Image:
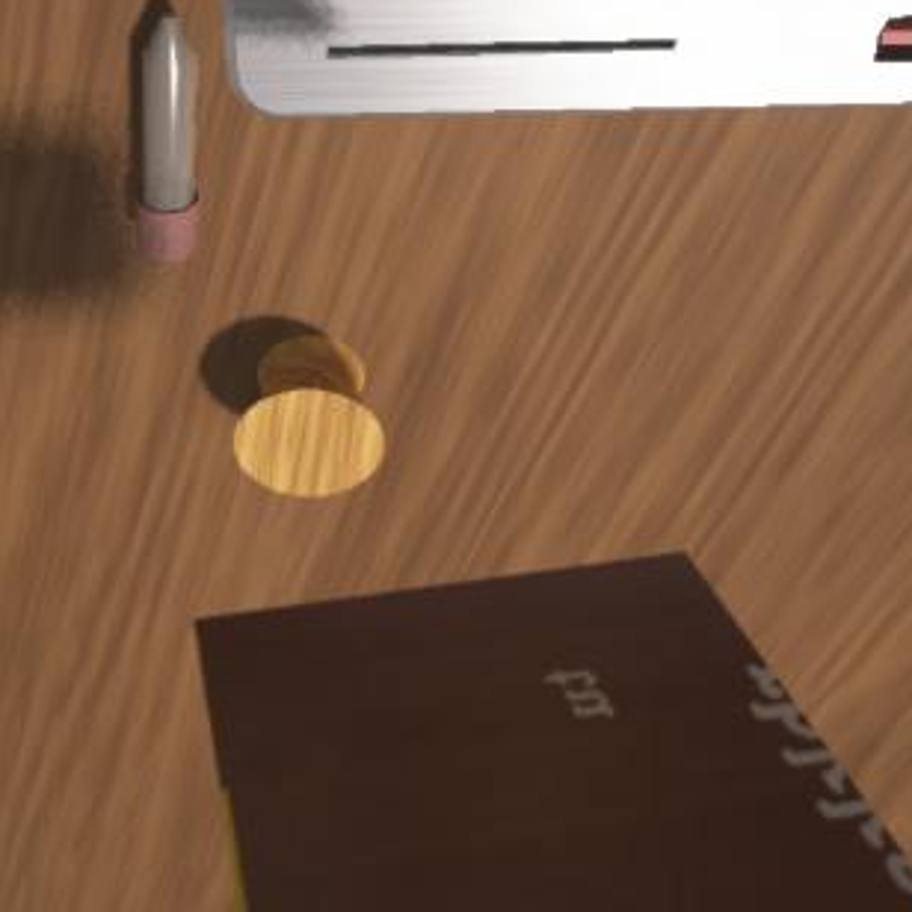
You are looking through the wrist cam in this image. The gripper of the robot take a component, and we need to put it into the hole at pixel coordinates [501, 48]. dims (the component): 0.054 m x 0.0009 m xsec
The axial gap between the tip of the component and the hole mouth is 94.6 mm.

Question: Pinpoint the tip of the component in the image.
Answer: (446, 586)
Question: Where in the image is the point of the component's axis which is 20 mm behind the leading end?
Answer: (502, 713)
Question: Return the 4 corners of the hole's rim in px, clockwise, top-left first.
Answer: (334, 48), (668, 40), (667, 48), (335, 56)
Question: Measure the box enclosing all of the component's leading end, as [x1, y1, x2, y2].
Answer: [206, 551, 672, 622]
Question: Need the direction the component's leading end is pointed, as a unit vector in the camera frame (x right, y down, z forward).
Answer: [-0.20, -0.35, 0.91]
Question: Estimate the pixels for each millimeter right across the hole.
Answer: 6.4
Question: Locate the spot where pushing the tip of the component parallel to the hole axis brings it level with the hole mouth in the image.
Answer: (414, 178)
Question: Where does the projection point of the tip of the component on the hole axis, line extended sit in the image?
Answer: (587, 410)
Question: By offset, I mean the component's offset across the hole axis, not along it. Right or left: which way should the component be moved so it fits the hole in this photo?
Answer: right
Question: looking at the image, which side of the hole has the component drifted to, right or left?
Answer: left
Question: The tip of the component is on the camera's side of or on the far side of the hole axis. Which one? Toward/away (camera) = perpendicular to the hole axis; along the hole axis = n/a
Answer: far side
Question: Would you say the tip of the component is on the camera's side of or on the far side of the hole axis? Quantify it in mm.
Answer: 20.6 mm to the far side
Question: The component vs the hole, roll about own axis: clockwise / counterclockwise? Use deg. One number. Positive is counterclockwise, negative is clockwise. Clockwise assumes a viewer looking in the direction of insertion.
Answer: -1
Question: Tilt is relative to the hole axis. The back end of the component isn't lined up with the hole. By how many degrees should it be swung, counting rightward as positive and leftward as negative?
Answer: -13°
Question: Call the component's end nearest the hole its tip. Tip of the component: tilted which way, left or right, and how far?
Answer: 13° to the left
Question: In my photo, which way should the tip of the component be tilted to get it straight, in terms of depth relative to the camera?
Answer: Toward the camera
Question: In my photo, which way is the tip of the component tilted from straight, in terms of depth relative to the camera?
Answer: Away from the camera
